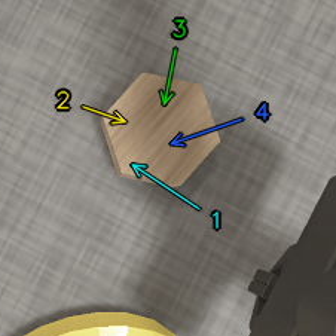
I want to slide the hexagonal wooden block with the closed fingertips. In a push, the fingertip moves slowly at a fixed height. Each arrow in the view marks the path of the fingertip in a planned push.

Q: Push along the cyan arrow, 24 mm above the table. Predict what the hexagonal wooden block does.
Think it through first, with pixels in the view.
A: The push goes from (199, 209) to (132, 164).
In the view, it goes mostly left.
The center of mass is at (158, 131).
The push's line passes below the center of mass.
Pushing left, below the center of mass, turns it clockwise.
Answer: It slides, and turns clockwise by about 40° (seen from above).
